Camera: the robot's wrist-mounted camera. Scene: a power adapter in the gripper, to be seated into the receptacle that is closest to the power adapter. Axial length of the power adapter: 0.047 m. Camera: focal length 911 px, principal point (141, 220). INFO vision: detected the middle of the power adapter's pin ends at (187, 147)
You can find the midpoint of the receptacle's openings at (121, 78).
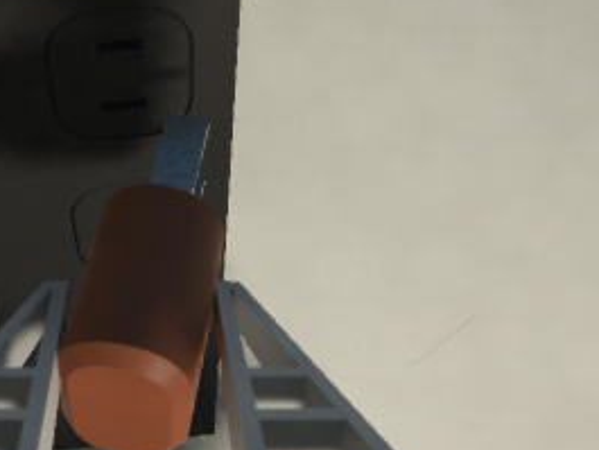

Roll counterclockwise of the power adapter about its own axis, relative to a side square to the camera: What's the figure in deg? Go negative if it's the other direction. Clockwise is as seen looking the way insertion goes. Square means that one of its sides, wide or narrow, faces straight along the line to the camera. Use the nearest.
7

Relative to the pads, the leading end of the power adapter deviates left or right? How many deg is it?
Right, 12°

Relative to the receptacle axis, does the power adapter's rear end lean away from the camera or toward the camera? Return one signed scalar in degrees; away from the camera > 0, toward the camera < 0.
-4

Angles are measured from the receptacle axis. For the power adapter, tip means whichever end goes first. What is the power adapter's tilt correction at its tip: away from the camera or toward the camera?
The tip needs 4° toward the camera.

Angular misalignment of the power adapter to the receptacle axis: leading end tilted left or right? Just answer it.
Right

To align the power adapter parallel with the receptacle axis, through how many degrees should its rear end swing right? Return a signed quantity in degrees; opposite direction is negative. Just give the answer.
17

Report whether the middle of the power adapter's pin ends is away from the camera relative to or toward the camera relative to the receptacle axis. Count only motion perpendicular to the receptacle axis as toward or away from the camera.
Away

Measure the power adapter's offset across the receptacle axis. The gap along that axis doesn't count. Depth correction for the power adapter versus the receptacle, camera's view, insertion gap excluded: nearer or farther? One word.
nearer
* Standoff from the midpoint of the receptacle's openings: 9.8 mm
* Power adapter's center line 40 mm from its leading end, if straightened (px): (225, 378)
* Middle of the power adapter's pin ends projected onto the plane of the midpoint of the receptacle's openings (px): (180, 102)
